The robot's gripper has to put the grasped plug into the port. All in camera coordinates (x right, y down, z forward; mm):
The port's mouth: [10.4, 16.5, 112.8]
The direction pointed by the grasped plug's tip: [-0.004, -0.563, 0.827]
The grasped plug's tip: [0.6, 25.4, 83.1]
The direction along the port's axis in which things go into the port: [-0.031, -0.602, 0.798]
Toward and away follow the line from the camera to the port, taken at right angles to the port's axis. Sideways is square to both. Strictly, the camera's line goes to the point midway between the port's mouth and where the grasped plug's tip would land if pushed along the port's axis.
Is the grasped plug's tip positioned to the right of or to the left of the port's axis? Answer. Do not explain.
Left

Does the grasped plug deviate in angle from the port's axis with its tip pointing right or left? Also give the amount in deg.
Right, 1°

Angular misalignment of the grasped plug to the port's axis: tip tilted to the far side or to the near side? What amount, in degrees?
Far side, 3°

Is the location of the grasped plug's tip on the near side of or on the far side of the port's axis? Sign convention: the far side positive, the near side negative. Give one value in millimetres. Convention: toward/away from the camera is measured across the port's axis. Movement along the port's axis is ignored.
-11.8
